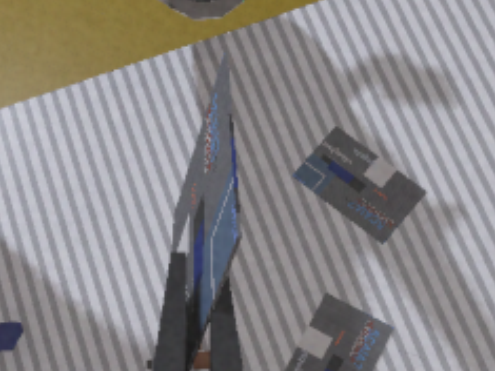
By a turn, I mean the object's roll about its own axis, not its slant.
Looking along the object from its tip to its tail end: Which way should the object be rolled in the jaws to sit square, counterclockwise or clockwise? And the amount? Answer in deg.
16° clockwise

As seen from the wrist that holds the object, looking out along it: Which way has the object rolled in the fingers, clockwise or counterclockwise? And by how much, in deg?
16° clockwise

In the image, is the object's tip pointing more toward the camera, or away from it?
away

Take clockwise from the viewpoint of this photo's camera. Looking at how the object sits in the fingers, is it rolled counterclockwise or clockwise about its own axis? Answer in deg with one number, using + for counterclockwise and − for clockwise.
-16

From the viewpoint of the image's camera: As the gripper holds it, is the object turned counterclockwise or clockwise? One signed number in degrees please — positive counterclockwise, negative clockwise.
-16
